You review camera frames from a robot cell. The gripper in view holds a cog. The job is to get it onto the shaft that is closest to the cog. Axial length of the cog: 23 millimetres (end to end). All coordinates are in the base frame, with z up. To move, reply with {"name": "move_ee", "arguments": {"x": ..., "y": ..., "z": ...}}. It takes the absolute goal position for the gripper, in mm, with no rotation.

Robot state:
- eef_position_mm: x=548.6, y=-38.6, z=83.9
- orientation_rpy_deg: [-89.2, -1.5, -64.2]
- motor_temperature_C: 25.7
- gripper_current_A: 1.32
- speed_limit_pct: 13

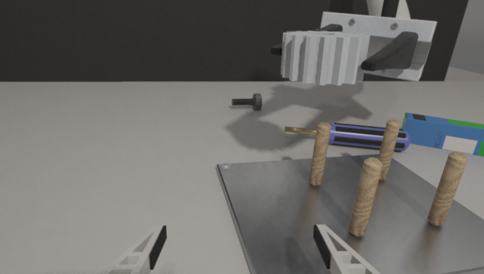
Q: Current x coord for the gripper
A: 548.6 mm
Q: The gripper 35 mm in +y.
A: {"name": "move_ee", "arguments": {"x": 548.6, "y": -3.6, "z": 83.9}}
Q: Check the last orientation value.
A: [-89.2, -1.5, -64.2]
